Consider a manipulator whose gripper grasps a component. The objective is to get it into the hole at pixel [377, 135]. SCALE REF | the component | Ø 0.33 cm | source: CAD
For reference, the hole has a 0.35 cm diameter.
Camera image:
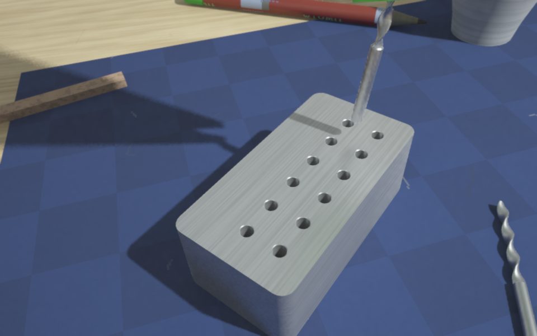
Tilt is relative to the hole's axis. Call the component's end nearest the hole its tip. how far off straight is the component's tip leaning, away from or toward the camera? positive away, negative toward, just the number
-2.8°
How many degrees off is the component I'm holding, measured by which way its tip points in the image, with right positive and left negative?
-6.8°
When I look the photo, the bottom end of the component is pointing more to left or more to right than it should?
left
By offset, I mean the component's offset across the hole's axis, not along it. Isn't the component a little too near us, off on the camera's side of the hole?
Yes
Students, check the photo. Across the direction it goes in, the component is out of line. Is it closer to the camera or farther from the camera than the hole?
Closer
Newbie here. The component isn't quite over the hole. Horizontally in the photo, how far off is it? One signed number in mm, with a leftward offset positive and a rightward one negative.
+6.6 mm
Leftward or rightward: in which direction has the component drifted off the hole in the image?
Leftward
